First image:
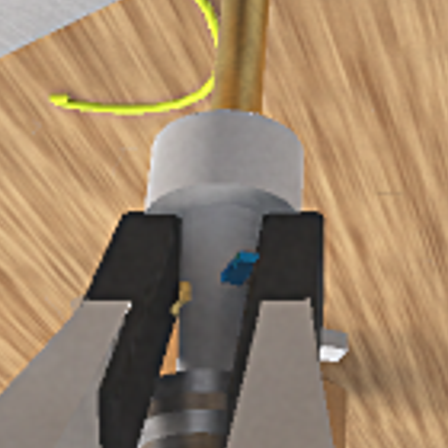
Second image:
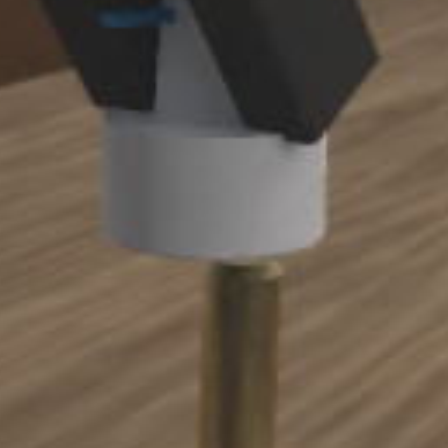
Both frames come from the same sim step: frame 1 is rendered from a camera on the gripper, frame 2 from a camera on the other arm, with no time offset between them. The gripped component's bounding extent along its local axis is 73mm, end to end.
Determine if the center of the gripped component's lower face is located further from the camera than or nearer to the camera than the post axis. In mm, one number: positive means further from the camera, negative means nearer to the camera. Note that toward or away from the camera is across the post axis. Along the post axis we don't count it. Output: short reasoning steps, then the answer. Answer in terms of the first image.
The first image: leading end at [228, 151], post at [232, 149]
The second image: leading end at [212, 233], post at [243, 258]
Let g be the gap along the axis, d the offset away from the first image's camera, and s the offset to the right in the first image
s ≈ -0.4 mm
In the first image it looks 0.3 mm out along the axis: 0.85 g + 0.53 d = 0.3
In the second image it looks -2.4 mm across the axis (right is positive): 0.7 d - 0.71 s = -2.4
Solving: g = 2.7 mm, d = -3.8 mm
Answer: -3.8
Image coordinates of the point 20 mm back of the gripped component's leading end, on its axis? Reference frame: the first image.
[215, 323]
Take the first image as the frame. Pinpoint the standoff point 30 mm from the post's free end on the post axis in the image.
[208, 413]
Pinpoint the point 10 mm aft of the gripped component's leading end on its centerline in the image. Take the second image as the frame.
[213, 104]
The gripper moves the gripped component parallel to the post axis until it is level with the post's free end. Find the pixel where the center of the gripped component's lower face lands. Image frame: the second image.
[210, 267]
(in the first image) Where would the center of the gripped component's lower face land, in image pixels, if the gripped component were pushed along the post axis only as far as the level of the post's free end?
[230, 130]
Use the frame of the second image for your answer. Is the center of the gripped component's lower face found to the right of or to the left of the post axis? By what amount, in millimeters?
2.5 mm left
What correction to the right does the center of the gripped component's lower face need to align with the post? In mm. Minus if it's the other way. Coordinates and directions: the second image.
+2.5
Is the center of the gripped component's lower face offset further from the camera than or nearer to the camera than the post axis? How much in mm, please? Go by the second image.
3.0 mm nearer
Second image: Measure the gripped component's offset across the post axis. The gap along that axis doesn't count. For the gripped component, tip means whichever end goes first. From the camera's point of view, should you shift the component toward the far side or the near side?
The far side
